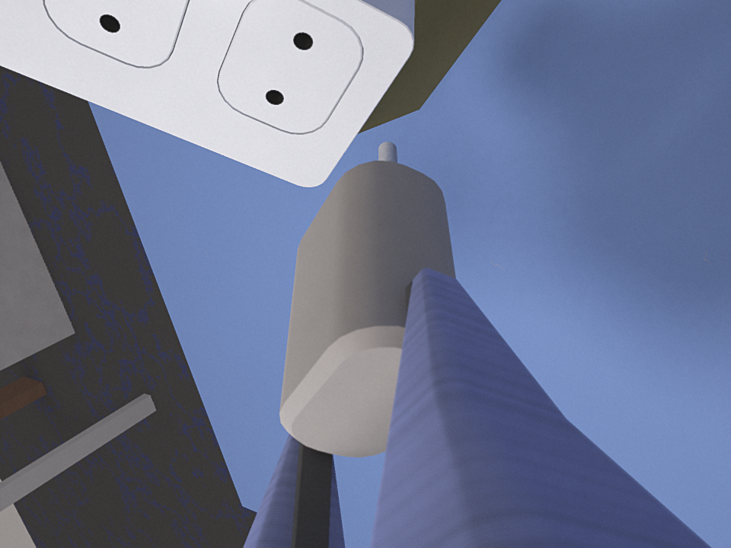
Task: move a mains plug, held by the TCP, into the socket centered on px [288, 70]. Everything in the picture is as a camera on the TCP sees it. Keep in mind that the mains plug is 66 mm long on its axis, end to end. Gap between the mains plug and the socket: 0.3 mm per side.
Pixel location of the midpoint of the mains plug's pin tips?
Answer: [368, 177]
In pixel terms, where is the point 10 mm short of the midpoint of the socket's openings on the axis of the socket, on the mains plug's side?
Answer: [283, 95]
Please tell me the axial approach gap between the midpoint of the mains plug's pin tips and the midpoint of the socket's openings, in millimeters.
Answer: 24.5 mm
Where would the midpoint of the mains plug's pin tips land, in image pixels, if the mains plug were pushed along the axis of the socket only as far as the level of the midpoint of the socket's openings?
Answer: [373, 113]
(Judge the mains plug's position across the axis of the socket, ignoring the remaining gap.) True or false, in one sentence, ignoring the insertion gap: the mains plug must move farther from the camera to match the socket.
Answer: False, it must not move farther from the camera.
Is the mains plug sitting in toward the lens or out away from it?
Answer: out
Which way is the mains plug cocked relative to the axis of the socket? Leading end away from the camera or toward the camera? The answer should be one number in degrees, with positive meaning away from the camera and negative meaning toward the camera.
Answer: 8
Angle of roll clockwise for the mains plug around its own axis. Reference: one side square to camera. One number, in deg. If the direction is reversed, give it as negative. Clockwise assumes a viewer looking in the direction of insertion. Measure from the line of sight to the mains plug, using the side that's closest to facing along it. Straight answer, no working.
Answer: 28
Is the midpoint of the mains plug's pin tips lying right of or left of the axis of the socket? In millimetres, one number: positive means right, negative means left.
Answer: 23.4
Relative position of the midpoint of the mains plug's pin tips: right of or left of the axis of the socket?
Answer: Right
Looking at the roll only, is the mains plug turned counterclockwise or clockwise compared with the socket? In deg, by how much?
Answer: 0°
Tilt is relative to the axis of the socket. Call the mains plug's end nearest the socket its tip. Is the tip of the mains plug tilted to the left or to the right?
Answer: The tip is tilted to the left.
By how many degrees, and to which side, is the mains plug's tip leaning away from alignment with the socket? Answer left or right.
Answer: 2 degrees, left
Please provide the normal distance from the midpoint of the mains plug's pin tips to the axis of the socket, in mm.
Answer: 25.0 mm
